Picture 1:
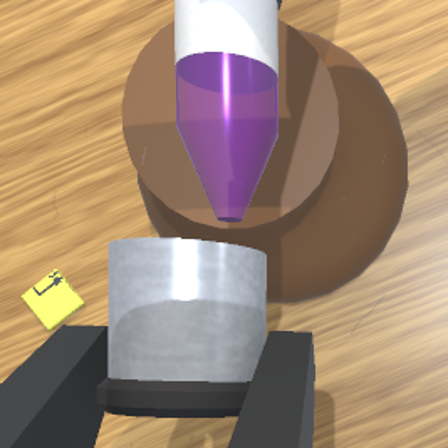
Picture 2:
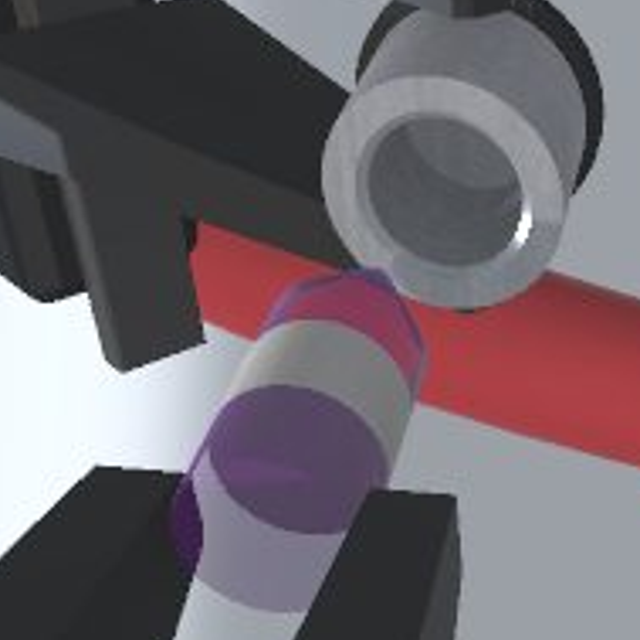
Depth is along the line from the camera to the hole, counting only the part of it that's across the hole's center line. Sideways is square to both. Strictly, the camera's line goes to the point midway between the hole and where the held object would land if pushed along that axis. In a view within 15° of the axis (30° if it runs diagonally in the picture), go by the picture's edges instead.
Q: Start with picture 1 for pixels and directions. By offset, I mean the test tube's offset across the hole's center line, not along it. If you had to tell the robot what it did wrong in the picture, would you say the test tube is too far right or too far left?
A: I'd say it's too far right.
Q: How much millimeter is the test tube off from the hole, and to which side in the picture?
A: 5.4 mm to the right
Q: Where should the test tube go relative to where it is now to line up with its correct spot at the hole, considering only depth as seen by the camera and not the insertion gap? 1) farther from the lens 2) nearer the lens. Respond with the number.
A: 1
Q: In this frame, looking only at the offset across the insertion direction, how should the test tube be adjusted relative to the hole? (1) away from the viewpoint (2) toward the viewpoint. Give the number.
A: 1
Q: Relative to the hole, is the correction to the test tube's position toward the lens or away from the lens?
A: Away from the lens
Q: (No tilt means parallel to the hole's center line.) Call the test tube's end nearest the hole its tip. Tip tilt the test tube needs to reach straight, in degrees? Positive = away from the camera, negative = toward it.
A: +2°
